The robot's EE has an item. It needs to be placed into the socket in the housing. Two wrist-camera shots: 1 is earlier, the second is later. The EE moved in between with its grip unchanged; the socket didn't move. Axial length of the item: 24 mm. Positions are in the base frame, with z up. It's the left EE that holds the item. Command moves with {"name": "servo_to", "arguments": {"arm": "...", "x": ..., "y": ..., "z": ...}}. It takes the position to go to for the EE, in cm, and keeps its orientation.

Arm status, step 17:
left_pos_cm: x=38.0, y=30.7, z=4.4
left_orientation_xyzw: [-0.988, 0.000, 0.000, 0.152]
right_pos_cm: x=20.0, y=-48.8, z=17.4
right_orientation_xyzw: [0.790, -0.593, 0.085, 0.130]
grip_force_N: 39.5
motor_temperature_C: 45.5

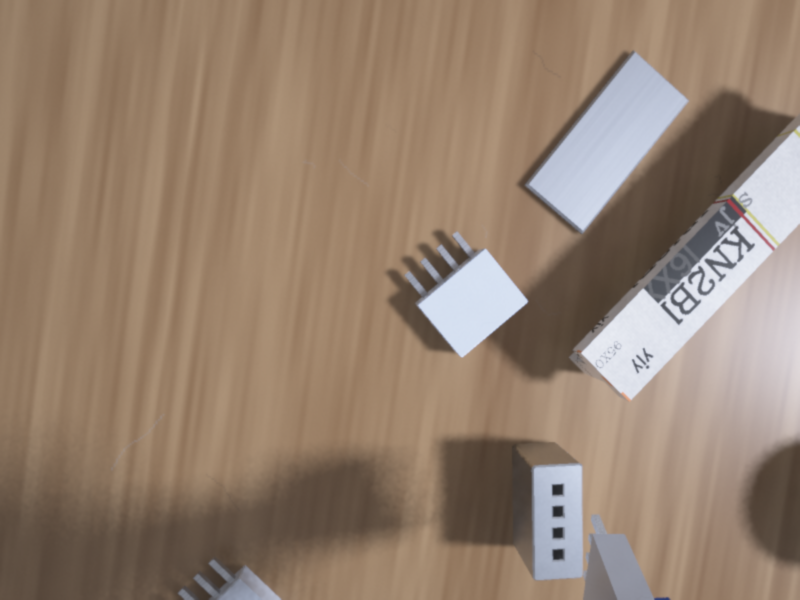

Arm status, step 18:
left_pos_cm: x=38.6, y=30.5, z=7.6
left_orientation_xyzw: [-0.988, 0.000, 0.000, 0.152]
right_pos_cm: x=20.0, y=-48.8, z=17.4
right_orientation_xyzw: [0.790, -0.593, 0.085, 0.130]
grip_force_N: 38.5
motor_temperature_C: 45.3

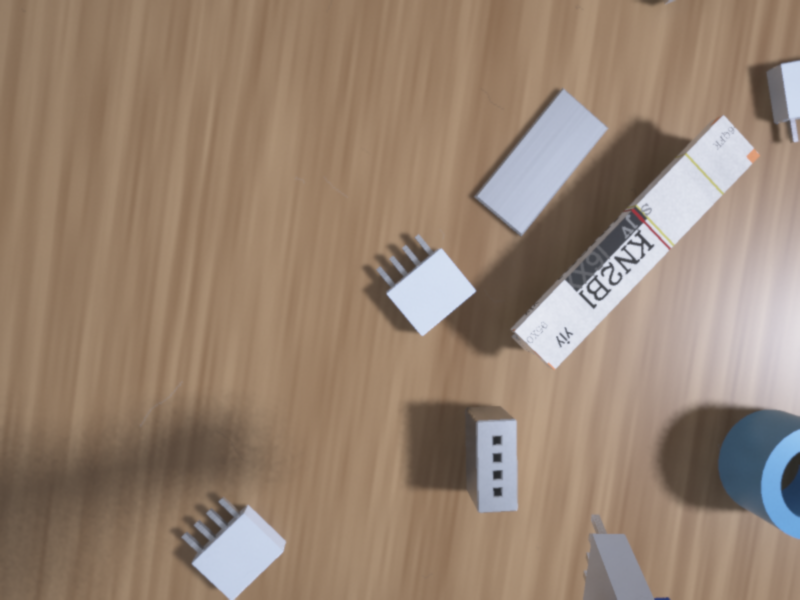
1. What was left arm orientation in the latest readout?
[-0.988, 0.000, 0.000, 0.152]
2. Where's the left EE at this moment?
x=38.6, y=30.5, z=7.6
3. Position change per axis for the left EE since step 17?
x=0.6, y=-0.2, z=3.2
